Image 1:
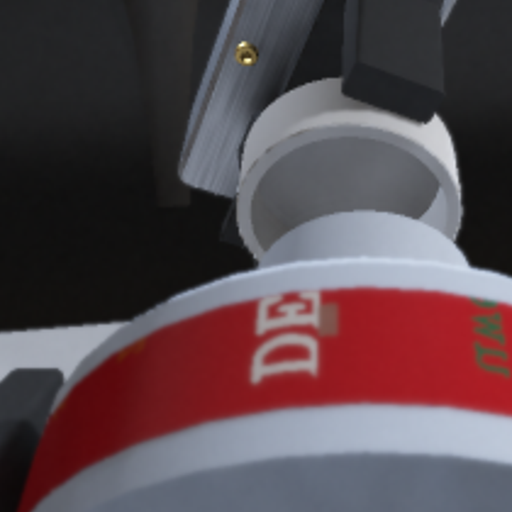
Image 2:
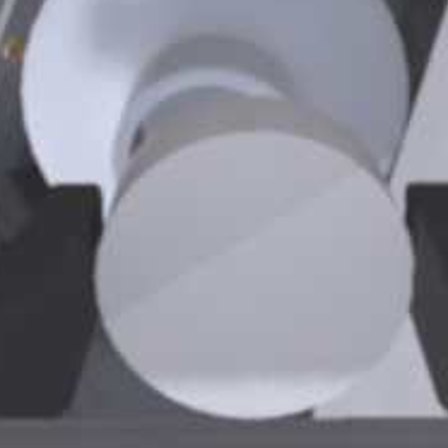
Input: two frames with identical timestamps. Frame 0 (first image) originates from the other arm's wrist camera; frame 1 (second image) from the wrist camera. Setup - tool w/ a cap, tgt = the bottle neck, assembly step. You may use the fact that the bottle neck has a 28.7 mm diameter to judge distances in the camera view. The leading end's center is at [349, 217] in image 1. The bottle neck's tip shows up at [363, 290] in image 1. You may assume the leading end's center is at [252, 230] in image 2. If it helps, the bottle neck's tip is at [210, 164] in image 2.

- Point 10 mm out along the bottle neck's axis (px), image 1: [362, 239]
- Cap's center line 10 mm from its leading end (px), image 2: [254, 270]
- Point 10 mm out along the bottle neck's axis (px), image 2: [208, 192]
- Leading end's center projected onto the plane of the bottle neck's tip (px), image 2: [250, 165]
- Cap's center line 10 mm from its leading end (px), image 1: [348, 177]
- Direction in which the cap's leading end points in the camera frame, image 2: [-0.03, -0.26, 0.96]
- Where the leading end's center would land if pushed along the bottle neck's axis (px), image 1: [348, 318]
